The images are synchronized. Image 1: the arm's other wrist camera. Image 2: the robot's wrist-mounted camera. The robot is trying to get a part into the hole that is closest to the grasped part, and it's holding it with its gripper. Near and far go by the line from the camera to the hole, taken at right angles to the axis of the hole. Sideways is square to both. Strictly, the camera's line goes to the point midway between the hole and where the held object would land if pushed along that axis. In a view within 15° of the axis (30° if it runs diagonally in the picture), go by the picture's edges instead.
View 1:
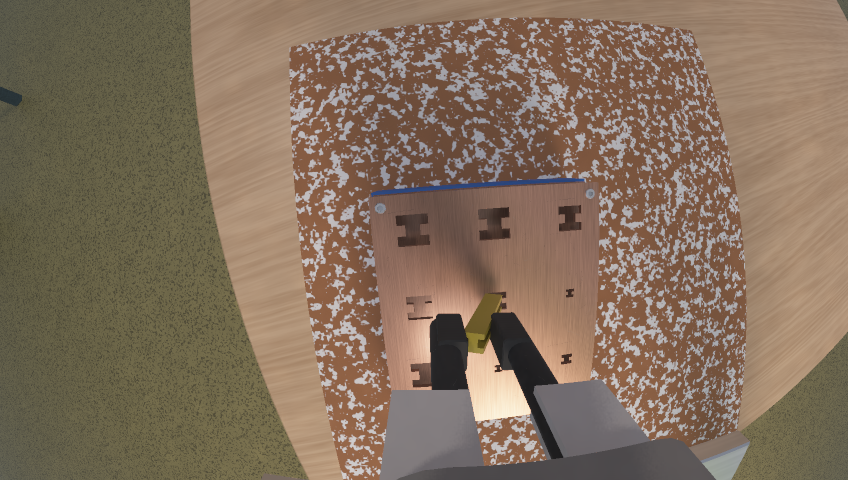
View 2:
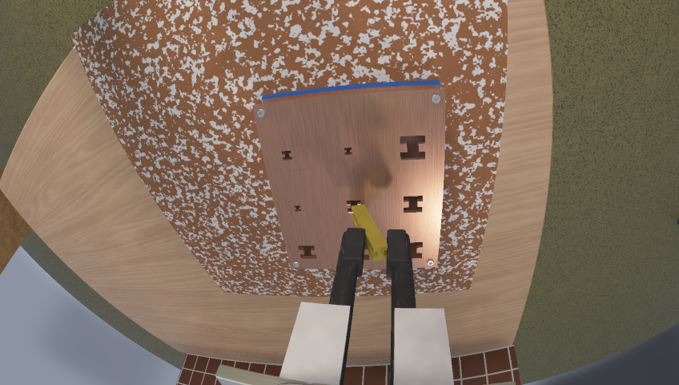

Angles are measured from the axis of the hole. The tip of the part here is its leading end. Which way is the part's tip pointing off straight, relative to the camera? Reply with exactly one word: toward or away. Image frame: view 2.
away
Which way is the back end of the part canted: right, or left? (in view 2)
It's canted right.
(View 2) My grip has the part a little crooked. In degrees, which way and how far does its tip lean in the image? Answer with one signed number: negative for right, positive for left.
19°
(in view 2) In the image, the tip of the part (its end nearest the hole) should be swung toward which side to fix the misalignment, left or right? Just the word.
right
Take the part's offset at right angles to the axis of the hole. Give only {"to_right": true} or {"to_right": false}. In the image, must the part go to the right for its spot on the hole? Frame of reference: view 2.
{"to_right": false}
